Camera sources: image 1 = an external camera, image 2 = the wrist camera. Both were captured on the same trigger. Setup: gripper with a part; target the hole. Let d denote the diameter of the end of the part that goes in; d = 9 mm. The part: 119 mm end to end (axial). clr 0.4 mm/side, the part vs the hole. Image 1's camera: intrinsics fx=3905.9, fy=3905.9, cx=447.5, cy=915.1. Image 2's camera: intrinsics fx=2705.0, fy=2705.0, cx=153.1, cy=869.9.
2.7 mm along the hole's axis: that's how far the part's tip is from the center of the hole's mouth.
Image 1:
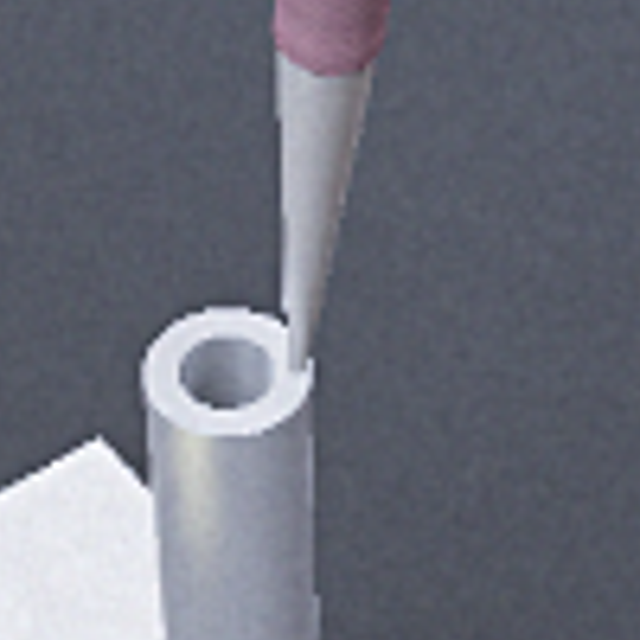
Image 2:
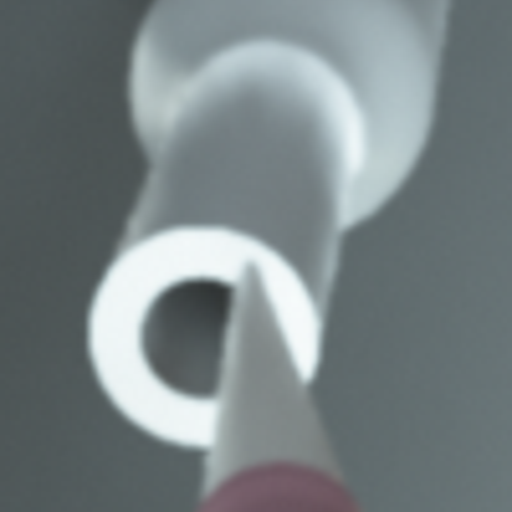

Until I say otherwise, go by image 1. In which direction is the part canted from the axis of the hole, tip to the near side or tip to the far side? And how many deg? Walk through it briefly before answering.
If it were straight, the part would be seen about 41° from end-on
It's seen about 35° from end-on
Its tail end leans 41 - 35 = 6° to the near side, so its tip points to the far side
Final answer: far side, 6°
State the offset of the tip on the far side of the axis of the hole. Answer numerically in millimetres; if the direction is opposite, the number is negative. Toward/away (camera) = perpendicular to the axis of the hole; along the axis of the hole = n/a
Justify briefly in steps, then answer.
Image 1: tip at x=297, y=367, hole at x=227, y=372
Image 2: tip at x=250, y=271, hole at x=203, y=339
Let g be the gap along the axis, d the offset away from image 1's camera, and s the offset to the right in image 1
s ≈ 7.0 mm
In image 1 it looks 0.2 mm out along the axis: 0.66 g + 0.75 d - 0.01 s = 0.2
In image 2 it looks 1.7 mm across the axis (right is positive): -1.0 d - 0.05 s = 1.7
Solving: g = 2.7 mm, d = -2.0 mm
Final answer: -2.0
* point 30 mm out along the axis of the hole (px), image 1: x=217, y=157
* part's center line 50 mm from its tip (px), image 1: x=329, y=36
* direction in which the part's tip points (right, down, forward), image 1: [-0.09, 0.45, 0.89]
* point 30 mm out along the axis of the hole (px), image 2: x=151, y=504
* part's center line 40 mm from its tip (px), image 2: x=271, y=474
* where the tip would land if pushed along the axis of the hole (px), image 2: x=253, y=258
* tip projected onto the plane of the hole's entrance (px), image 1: x=297, y=385
